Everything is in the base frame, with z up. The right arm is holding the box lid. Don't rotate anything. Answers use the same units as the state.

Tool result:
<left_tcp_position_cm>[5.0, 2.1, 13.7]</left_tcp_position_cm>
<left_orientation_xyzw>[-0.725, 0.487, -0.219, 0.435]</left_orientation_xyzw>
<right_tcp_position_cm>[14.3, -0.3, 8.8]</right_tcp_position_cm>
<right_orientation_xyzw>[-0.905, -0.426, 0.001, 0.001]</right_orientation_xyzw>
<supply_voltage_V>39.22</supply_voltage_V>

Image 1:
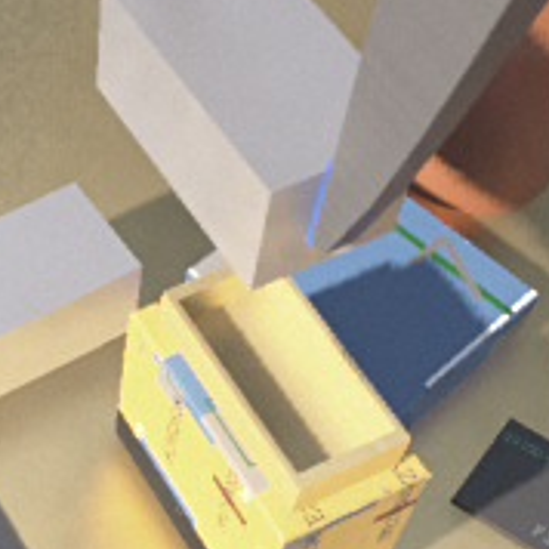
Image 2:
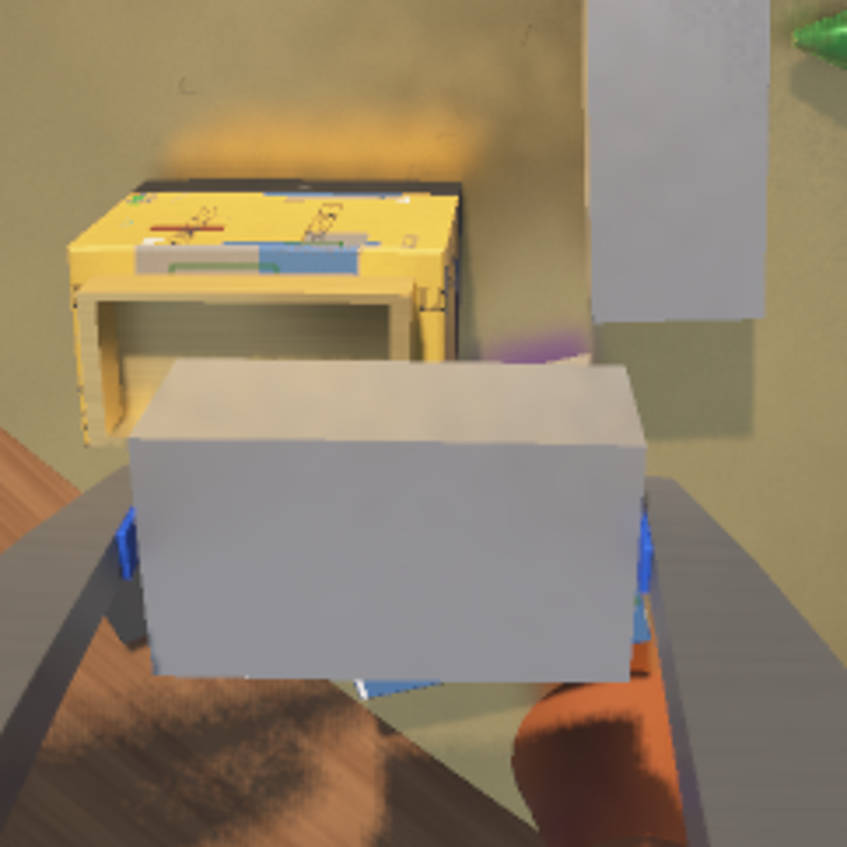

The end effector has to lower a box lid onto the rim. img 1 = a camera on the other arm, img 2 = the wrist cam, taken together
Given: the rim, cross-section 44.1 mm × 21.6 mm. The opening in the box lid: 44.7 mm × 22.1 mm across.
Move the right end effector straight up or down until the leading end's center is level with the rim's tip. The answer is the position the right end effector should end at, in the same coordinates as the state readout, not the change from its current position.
[14.3, -0.3, 6.0]
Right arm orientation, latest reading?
[-0.905, -0.426, 0.001, 0.001]
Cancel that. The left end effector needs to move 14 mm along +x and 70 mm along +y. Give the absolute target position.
[6.4, 9.1, 13.7]
